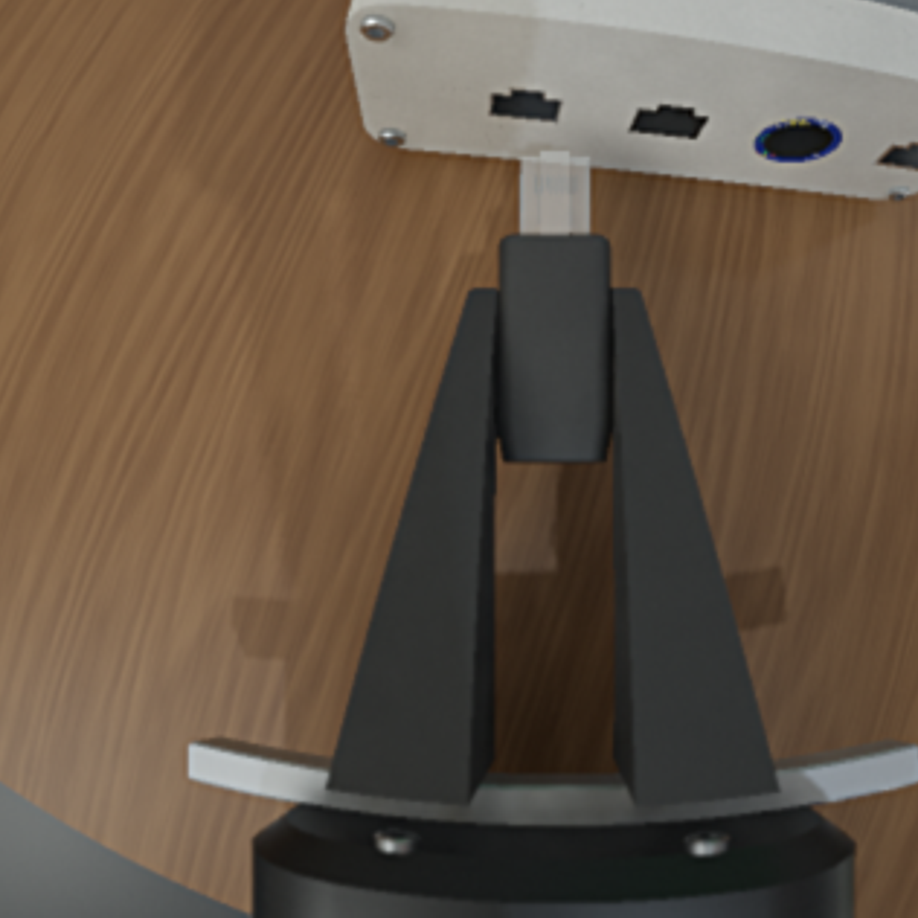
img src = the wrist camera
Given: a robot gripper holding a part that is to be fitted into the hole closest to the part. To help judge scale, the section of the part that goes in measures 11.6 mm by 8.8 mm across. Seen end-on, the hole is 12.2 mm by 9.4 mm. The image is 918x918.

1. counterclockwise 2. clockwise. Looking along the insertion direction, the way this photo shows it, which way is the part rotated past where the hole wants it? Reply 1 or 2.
1

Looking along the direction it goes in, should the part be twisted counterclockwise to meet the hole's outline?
No.

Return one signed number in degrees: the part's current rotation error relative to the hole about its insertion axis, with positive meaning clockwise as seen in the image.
-8

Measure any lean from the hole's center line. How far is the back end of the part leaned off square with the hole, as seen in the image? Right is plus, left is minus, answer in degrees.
2°

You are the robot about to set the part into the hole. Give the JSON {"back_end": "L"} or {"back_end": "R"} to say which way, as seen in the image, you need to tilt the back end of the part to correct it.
{"back_end": "L"}

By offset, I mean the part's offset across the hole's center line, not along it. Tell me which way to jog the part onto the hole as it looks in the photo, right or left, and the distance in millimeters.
Left, 6.0 millimeters
